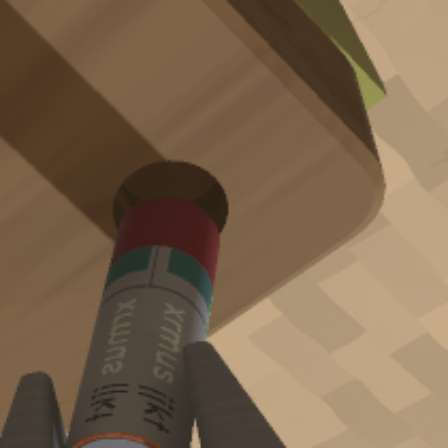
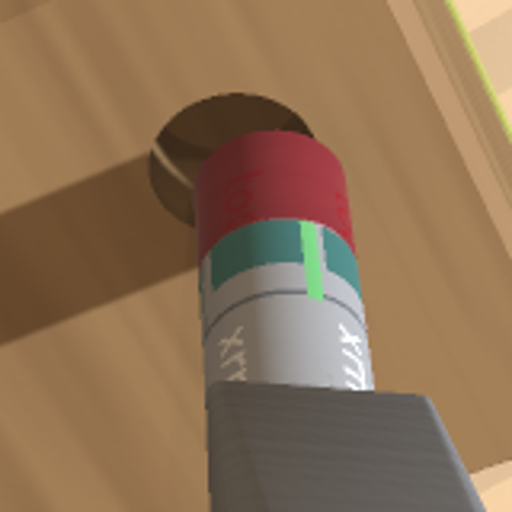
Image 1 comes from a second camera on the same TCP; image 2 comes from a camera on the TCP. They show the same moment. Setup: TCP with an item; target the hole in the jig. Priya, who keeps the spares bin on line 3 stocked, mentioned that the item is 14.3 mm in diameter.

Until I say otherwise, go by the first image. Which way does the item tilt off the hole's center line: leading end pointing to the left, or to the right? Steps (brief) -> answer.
Leading end at (168,238)
30 mm back along its center line: (142,371)
If it were straight, that would be at (171,366)
The difference has a component of 29.6 px to the left
At about 8.14 px/mm, that's 29.6 / 8.14 = 3.6 mm
Its rear end leans asin(3.6 / 30) = 7° that way, so its leading end points to the right
So: right

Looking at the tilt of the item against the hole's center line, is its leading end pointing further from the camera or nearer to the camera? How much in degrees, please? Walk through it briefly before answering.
Leading end at (168,238)
30 mm back along its center line: (142,371)
If it were straight, that would be at (171,366)
The difference has a component of 6.1 px further from the camera
At about 6.43 px/mm, that's 6.1 / 6.43 = 0.9 mm
Its rear end leans asin(0.9 / 30) = 2° that way, so its leading end points nearer to the camera
So: nearer, 2°

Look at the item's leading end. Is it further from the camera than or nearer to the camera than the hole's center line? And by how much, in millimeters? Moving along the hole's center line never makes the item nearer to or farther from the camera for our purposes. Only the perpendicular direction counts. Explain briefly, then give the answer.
The first image: leading end at (168,238), hole at (170,210)
The second image: leading end at (269,185), hole at (233,165)
Let g be the gap along the axis, d the offset away from the first image's camera, and s the offset to the right in the first image
s ≈ -0.3 mm
In the first image it looks 3.9 mm out along the axis: 0.51 g + 0.86 d = 3.9
In the second image it looks 3.1 mm across the axis (right is positive): 0.94 d + 0.34 s = 3.1
Solving: g = 1.9 mm, d = 3.4 mm
So: further, 3.4 mm

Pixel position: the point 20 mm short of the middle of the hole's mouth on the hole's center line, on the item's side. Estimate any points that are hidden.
(172,289)

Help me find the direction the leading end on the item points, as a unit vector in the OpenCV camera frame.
[0.24, -0.58, 0.78]

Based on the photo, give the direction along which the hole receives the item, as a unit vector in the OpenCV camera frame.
[0.13, -0.55, 0.82]

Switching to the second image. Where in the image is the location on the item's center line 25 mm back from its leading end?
(287,378)

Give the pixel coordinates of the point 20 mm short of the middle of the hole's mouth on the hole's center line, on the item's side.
(246,293)

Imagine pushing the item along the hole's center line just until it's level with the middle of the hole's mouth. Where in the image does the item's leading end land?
(267,175)

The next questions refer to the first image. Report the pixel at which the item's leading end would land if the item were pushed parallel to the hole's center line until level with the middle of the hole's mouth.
(168,231)

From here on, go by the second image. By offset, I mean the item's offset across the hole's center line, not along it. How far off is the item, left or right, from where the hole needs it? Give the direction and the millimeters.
3.1 mm right

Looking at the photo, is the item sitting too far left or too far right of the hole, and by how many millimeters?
Too far right, 3.1 mm

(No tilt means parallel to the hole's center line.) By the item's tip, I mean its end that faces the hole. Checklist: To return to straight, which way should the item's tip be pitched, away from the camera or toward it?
The tip should be pitched 7° away from the camera.

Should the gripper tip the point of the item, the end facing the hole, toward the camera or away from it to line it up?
Away from it

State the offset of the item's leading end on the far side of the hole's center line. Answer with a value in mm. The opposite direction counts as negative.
1.5

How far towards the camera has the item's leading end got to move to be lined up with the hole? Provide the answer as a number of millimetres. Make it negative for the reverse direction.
1.5
